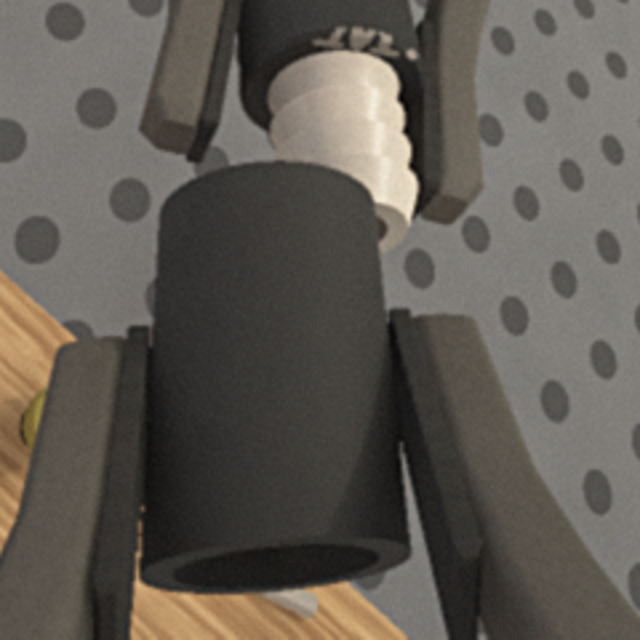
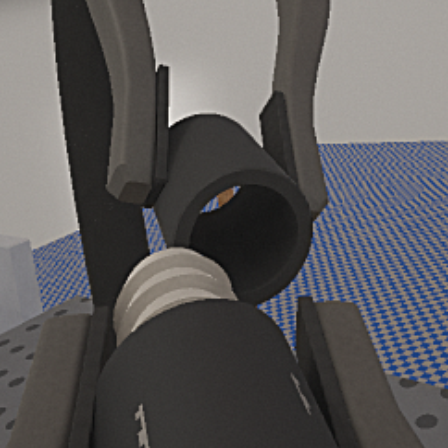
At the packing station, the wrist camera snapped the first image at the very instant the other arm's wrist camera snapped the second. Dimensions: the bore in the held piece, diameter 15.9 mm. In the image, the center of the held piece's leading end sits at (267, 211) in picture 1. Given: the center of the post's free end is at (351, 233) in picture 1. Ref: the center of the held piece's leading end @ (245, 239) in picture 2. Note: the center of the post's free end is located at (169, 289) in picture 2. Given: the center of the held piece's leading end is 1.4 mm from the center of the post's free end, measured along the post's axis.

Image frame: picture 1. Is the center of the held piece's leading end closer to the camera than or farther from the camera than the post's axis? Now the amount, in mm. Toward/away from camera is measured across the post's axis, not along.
8.6 mm closer
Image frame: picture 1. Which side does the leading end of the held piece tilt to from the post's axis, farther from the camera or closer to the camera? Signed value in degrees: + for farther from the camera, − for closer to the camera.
-5
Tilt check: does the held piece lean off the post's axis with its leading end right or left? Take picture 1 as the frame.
Right
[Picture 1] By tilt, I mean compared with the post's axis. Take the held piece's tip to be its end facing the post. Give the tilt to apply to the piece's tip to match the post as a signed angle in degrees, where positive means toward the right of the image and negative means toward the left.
-2°
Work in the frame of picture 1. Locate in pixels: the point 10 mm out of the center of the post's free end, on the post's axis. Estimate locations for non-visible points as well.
(363, 331)
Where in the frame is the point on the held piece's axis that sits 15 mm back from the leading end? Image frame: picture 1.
(272, 381)
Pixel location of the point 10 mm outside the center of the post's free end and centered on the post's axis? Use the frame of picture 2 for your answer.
(158, 248)
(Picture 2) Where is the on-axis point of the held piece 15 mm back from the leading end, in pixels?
(219, 197)
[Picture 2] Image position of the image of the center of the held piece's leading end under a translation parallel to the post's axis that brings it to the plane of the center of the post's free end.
(247, 245)
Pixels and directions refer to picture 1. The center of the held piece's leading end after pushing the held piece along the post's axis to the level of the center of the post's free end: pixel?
(267, 197)
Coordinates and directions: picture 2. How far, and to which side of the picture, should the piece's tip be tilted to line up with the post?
2° to the left
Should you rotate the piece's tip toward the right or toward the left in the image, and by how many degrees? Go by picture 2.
Toward the left, 2°
